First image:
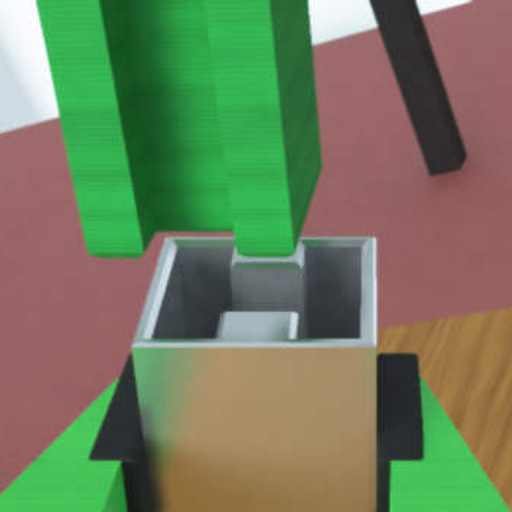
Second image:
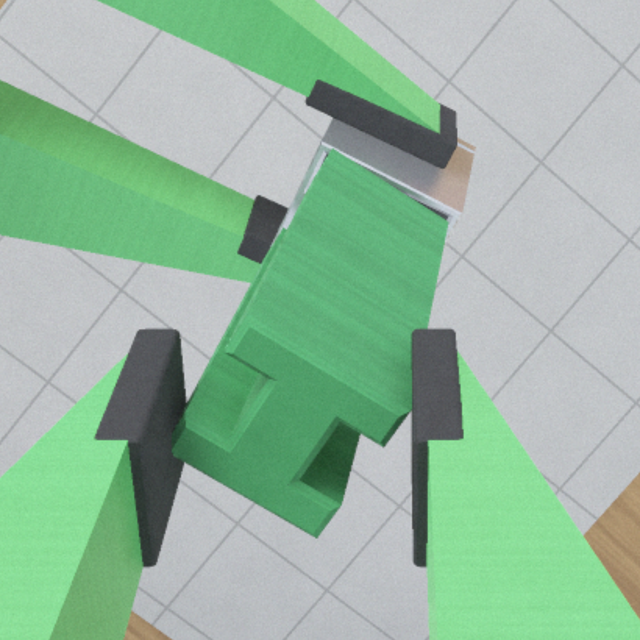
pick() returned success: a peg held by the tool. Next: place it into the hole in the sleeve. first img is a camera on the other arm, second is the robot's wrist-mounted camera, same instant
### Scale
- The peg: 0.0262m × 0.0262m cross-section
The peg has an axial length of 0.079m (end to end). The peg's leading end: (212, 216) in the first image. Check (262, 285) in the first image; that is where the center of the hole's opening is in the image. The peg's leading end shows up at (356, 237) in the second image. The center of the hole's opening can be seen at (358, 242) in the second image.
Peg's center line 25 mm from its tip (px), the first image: (186, 26)
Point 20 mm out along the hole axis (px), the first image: (254, 148)
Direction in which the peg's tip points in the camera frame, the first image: [0.05, 0.81, 0.58]
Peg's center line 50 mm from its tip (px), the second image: (315, 345)
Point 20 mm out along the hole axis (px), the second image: (343, 284)
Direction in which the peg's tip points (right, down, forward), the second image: [0.11, -0.47, 0.88]
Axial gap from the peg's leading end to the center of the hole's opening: 11.2 mm
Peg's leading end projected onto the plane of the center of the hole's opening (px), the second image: (364, 215)
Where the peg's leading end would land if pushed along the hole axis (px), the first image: (218, 290)
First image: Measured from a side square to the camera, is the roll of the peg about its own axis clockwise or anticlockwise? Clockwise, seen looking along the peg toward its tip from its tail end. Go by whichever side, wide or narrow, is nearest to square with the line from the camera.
Clockwise
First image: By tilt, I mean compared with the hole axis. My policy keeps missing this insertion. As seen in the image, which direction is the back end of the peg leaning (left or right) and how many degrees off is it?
Left, 3.0 degrees
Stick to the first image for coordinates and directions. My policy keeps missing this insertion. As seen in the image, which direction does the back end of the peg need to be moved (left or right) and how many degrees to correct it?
Right, 3.0 degrees
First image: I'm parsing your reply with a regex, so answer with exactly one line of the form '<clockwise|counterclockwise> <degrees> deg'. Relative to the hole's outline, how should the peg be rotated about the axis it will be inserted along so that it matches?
counterclockwise 5.6 deg
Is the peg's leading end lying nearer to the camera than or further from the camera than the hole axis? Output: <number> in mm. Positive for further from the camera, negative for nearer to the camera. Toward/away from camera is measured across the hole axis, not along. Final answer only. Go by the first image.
-0.7
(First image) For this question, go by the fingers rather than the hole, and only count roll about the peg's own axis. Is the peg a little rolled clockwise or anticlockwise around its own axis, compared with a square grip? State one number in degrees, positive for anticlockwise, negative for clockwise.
-32.1
